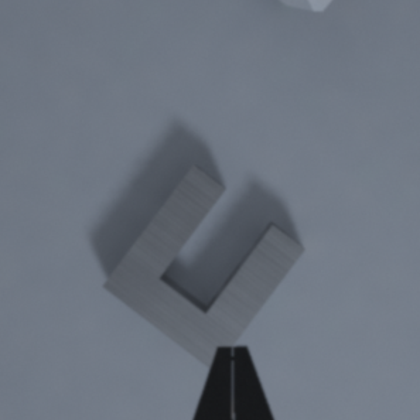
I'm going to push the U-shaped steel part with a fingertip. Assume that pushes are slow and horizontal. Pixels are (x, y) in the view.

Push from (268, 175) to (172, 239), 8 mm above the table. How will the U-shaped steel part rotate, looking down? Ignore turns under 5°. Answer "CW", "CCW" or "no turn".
CCW
